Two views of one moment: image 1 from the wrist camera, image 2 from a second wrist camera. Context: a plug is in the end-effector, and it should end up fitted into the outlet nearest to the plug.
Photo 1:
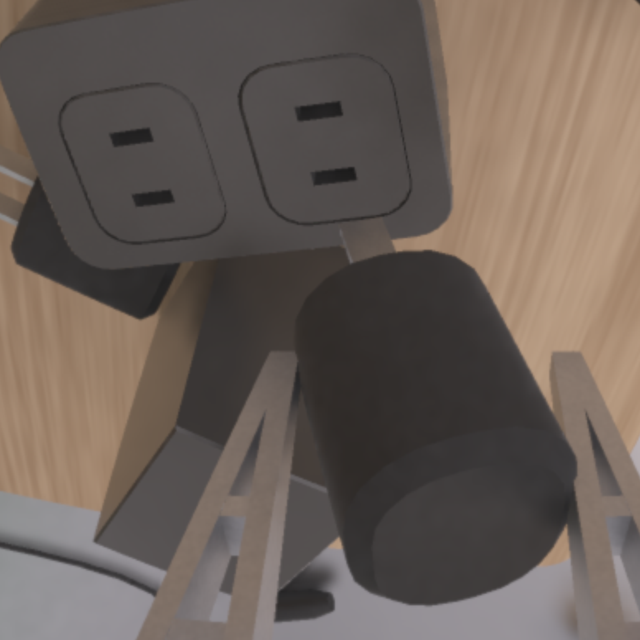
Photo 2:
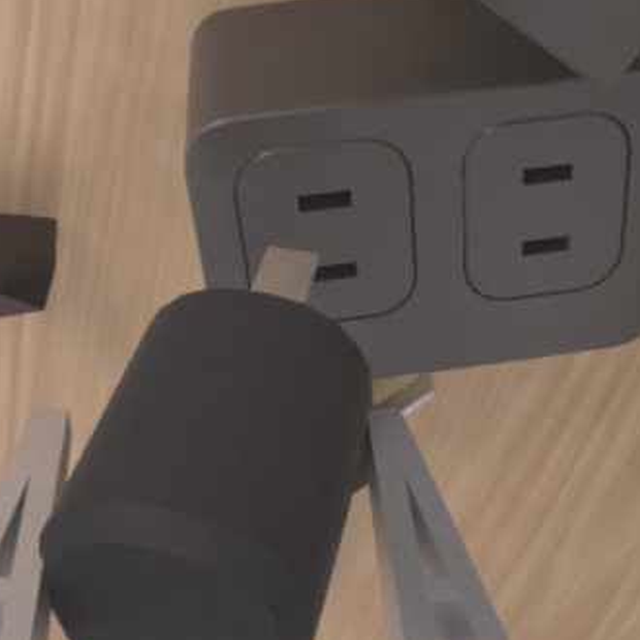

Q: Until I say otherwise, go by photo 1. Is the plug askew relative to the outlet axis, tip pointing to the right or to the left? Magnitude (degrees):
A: Left, 15.3 degrees
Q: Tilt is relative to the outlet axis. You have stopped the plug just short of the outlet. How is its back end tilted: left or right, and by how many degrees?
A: Right, 15.3°
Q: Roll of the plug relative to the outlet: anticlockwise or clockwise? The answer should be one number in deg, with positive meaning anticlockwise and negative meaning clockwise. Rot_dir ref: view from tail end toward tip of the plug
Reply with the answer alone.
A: -8.1
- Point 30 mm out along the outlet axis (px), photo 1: x=307, y=259
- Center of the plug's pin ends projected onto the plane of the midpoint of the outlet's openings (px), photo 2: x=283, y=201
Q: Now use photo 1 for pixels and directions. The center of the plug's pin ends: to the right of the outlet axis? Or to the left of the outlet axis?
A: Right
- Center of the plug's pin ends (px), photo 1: x=361, y=257
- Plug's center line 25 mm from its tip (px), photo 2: x=241, y=430
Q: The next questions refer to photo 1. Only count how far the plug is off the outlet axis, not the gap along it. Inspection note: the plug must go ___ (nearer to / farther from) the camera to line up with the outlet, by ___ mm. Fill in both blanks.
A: Nearer to, 5.1 mm
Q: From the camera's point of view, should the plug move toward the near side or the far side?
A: Toward the near side.
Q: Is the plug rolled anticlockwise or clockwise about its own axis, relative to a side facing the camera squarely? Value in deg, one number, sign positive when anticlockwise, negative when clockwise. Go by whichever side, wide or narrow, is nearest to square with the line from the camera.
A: -13.6
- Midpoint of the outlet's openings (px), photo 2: x=328, y=237
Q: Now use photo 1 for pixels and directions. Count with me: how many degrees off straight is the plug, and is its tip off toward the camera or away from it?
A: 3.9 degrees, away from the camera.
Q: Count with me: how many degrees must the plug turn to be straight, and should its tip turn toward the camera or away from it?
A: 3.9 degrees, toward the camera.
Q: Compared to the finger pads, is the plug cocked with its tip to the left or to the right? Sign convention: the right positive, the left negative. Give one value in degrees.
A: -15.8
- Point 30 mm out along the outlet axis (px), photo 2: x=348, y=372
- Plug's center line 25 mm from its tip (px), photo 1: x=404, y=371
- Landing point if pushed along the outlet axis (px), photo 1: x=368, y=175
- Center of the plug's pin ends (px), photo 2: x=292, y=293
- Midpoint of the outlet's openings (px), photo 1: x=326, y=144
